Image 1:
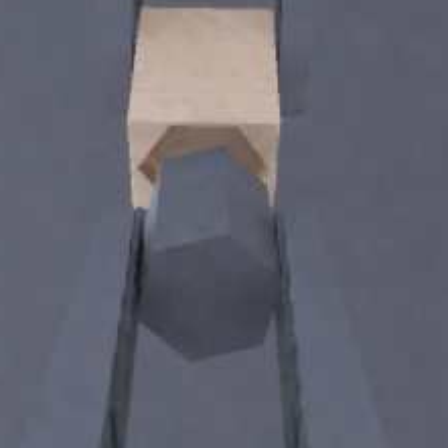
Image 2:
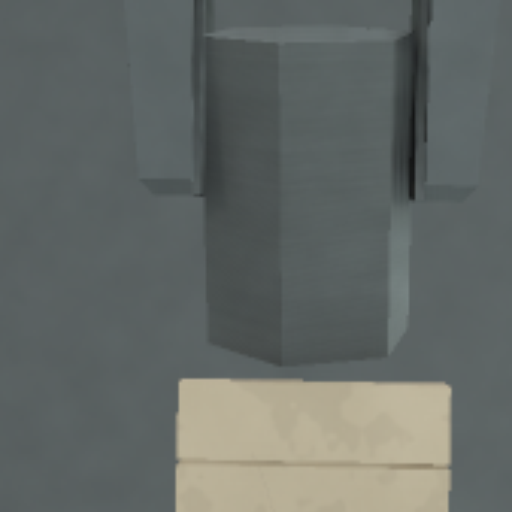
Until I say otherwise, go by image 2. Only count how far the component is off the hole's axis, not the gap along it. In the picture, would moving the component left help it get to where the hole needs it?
No

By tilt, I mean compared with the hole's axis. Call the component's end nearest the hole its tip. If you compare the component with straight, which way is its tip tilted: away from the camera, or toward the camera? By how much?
Away from the camera, 21 degrees

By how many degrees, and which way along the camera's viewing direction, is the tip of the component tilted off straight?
21° away from the camera

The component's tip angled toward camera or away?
away

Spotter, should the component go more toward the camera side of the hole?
Yes

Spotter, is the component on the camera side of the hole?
No
